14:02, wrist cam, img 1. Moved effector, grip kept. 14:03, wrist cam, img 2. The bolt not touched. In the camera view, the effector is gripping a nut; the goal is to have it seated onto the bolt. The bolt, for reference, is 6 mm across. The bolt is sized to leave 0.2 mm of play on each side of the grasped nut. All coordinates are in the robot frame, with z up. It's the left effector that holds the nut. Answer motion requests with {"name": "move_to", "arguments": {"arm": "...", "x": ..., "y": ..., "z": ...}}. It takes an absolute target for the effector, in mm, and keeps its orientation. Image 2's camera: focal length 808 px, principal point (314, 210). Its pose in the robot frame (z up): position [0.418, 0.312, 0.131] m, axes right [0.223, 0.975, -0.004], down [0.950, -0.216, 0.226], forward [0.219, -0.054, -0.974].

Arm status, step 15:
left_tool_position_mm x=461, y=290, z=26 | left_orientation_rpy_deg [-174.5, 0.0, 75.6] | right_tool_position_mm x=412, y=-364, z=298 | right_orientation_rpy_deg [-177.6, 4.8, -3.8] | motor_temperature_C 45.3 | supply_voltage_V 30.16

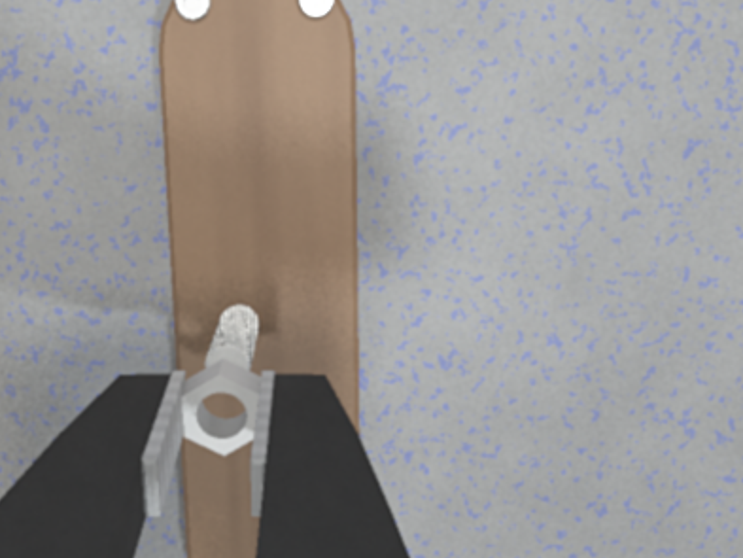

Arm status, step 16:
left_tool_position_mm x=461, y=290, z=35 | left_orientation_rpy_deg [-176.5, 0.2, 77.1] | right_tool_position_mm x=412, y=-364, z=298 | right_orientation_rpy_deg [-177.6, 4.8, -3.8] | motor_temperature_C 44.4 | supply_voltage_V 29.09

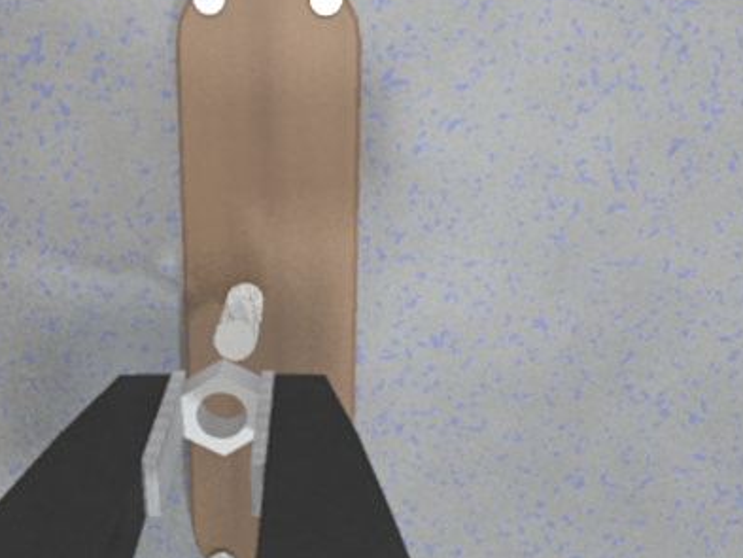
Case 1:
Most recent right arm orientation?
[-177.6, 4.8, -3.8]
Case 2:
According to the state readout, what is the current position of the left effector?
x=461, y=290, z=35
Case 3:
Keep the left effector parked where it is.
{"name": "move_to", "arguments": {"arm": "left", "x": 461, "y": 290, "z": 35}}
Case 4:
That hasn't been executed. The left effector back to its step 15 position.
{"name": "move_to", "arguments": {"arm": "left", "x": 461, "y": 290, "z": 26}}
